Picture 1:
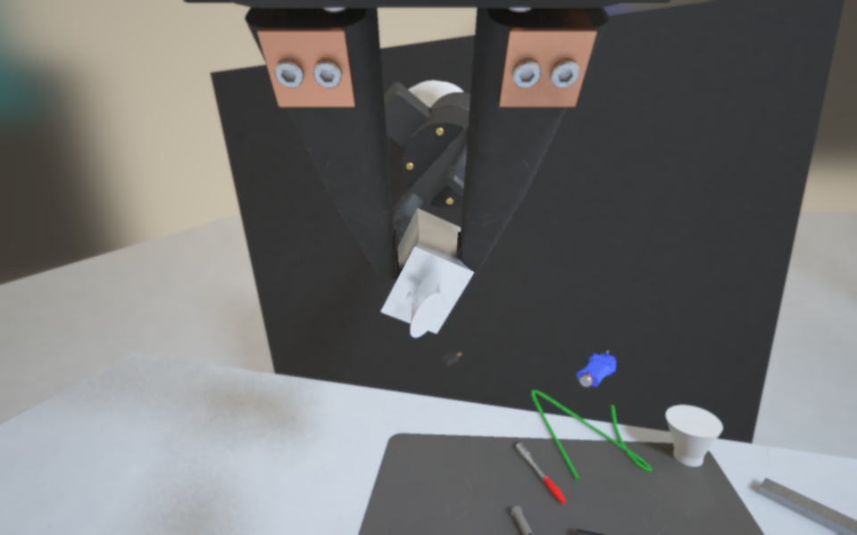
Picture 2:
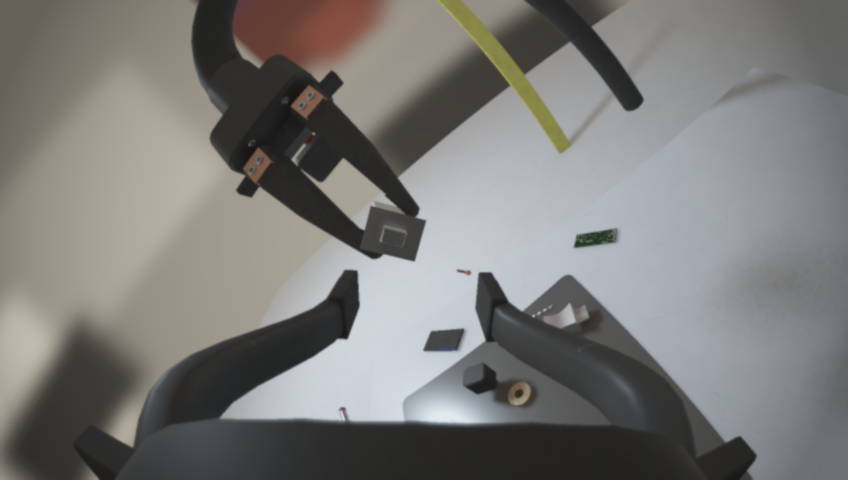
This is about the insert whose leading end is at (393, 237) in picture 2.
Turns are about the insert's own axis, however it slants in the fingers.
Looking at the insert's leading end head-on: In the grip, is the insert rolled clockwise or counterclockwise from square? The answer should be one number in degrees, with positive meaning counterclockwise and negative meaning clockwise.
+26
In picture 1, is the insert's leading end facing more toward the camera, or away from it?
Away
